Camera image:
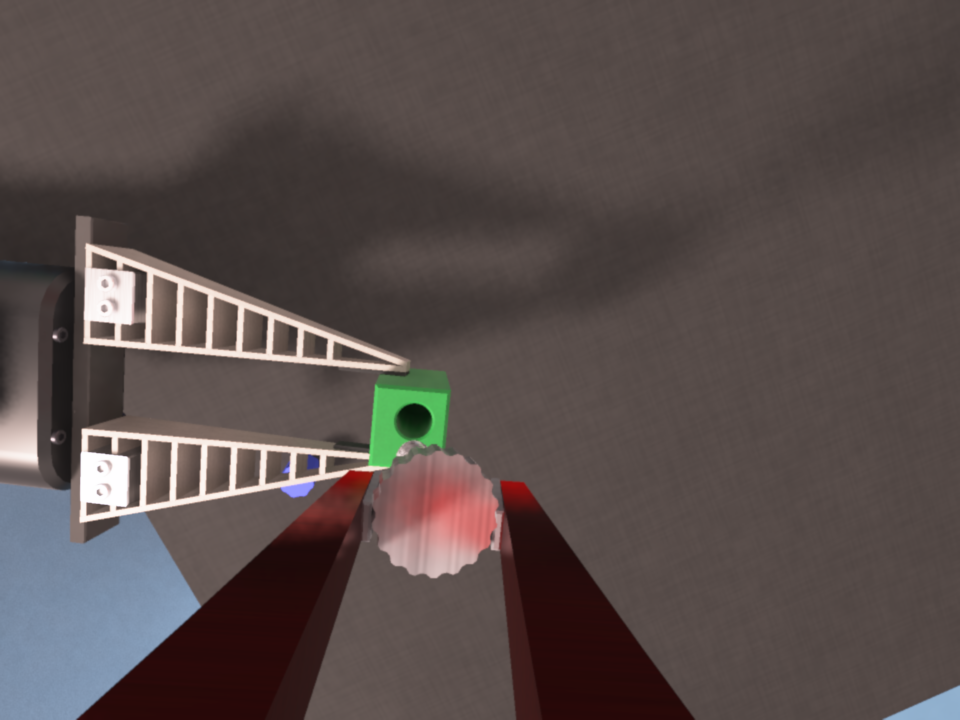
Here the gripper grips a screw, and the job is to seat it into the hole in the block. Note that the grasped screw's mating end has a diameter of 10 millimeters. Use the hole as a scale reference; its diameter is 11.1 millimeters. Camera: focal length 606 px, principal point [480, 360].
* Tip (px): [413, 457]
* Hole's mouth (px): [414, 421]
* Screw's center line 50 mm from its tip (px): [431, 501]
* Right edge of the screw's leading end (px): [430, 456]
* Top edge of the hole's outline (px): [414, 403]
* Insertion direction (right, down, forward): [-0.10, -0.12, 0.99]
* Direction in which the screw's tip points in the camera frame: [-0.18, -0.02, 0.98]
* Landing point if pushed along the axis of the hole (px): [413, 445]
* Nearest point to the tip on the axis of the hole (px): [413, 431]
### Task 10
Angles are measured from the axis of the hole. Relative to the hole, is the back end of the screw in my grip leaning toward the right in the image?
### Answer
Yes
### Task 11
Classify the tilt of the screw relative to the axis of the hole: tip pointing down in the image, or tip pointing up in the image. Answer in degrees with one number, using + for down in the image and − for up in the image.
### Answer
5
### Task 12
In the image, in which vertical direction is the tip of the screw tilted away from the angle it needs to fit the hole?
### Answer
Down
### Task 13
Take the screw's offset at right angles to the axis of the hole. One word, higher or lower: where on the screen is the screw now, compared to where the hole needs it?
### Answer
lower
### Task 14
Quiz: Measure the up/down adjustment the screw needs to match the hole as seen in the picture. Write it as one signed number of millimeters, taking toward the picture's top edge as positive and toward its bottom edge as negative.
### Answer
+7.4 mm
